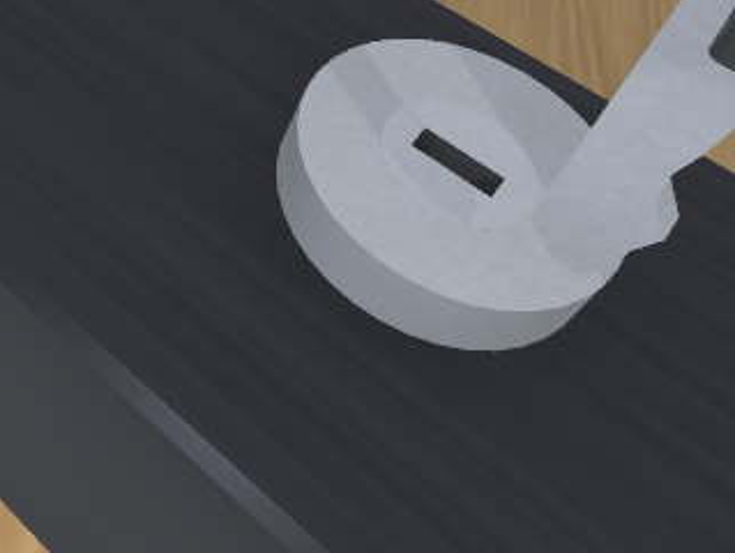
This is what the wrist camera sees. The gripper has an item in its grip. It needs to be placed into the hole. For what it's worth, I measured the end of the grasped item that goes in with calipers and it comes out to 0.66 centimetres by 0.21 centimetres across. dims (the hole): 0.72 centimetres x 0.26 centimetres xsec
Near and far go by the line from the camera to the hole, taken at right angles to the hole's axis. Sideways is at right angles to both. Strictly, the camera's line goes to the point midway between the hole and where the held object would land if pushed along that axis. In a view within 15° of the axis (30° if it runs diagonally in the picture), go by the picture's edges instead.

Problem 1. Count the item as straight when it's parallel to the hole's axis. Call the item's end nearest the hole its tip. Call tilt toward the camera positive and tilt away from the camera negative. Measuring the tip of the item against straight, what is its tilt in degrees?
-9°
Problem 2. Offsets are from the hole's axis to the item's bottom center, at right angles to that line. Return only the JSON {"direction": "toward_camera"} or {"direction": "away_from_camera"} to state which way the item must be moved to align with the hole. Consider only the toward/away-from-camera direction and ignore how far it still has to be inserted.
{"direction": "away_from_camera"}
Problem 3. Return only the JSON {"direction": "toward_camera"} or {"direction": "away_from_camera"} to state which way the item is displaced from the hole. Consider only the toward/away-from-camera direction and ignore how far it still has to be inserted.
{"direction": "toward_camera"}
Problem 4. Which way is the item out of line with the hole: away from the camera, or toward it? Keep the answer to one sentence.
It is out of line toward the camera.
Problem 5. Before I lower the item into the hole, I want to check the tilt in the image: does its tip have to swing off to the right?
No
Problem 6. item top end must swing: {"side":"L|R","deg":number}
{"side":"R","deg":2}
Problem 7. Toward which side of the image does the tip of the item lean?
Right
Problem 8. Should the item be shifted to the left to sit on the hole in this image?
Yes
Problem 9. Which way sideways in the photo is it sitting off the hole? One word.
right
